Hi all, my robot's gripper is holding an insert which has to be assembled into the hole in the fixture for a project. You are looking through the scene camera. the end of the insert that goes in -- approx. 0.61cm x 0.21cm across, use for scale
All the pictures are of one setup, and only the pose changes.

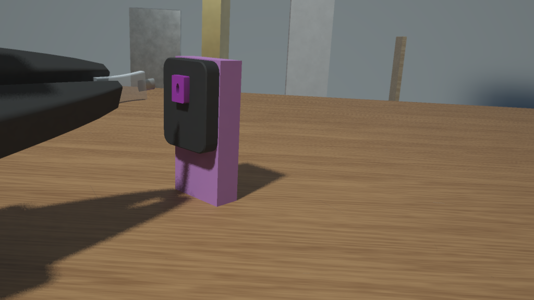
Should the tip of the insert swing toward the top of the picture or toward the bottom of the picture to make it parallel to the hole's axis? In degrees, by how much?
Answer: 6° down
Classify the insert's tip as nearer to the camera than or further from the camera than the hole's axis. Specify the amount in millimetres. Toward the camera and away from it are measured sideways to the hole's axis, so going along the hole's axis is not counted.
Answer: 0.8 mm nearer

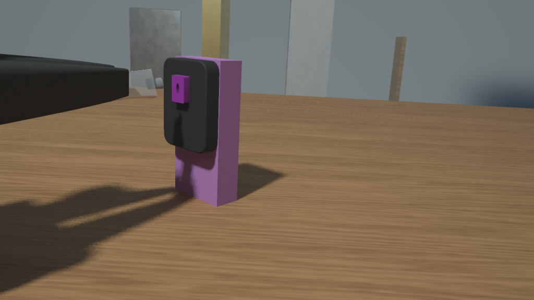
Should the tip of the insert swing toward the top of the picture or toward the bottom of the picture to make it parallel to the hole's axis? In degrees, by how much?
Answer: 1° down
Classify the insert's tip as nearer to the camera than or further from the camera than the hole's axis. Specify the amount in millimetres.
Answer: 2.0 mm nearer

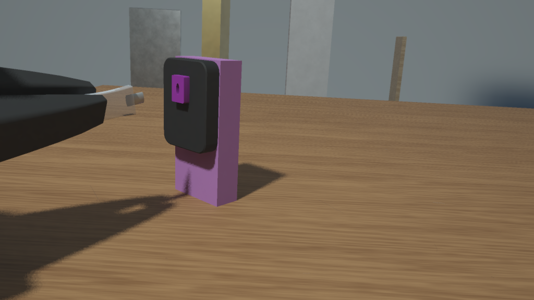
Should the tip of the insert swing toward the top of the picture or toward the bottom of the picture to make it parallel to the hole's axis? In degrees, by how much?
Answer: 8° down
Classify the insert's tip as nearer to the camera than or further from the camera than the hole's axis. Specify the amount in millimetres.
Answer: 2.9 mm nearer

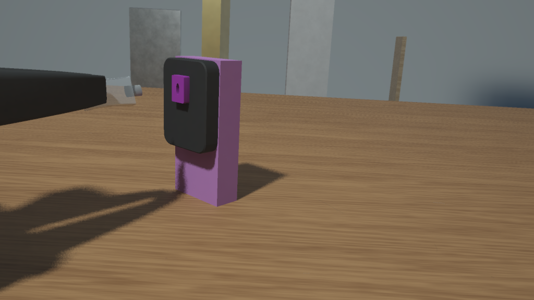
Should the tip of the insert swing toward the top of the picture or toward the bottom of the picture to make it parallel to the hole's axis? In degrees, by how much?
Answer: 1° down
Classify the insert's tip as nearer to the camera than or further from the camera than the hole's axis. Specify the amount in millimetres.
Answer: 3.1 mm further

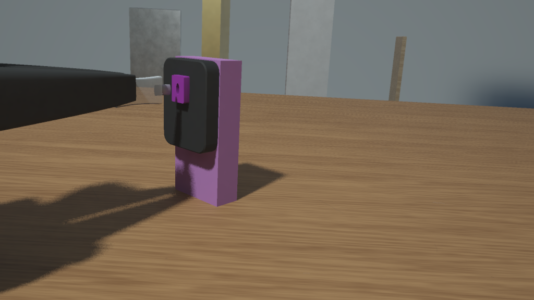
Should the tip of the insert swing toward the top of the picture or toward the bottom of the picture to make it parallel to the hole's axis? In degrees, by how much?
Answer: 0°
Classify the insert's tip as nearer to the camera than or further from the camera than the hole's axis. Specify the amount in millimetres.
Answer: 0.0 mm

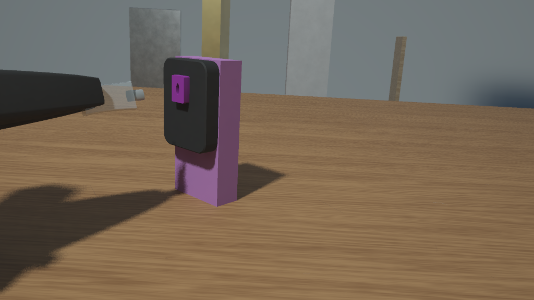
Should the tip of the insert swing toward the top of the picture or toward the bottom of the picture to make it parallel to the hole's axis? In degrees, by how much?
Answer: 2° down
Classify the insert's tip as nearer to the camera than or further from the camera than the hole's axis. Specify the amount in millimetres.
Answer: 2.5 mm further

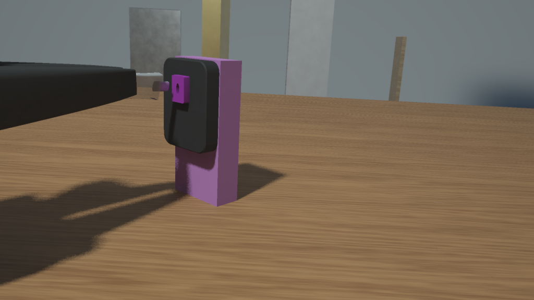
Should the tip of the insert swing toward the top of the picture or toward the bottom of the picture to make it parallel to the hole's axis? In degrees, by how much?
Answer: 3° up
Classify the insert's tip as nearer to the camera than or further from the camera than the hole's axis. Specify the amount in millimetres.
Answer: 6.0 mm further

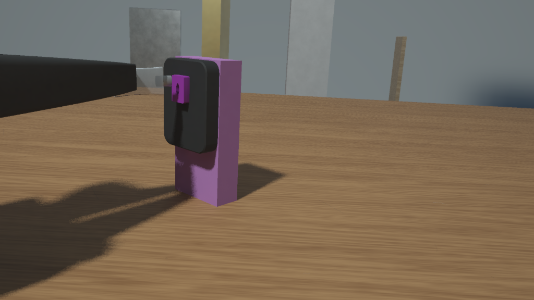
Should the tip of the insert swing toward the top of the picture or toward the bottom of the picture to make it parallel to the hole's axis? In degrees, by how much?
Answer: 1° up
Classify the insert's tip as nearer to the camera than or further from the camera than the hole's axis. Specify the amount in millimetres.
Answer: 1.8 mm nearer
